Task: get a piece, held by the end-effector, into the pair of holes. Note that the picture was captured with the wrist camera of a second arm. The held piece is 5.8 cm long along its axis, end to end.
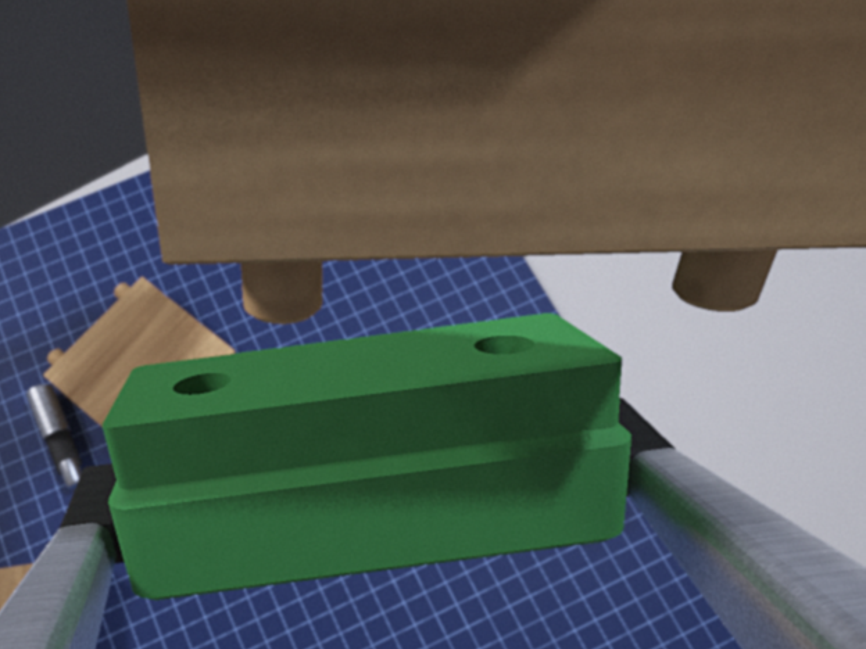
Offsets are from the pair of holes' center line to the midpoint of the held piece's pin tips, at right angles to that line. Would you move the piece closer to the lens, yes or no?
No
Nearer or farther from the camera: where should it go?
farther
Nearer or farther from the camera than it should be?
nearer
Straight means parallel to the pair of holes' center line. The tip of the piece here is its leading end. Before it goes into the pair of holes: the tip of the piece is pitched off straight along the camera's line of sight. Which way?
Away from the lens
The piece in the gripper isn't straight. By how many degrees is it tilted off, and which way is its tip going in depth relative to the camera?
9.4°, tip away from the camera
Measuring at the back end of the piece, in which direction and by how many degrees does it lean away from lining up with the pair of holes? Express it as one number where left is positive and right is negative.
-7.1°
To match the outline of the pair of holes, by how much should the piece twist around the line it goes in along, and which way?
Anticlockwise, 1.7°.
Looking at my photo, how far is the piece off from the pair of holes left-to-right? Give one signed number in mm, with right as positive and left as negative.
+15.2 mm
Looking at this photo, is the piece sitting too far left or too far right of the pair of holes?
It's sitting too far right.
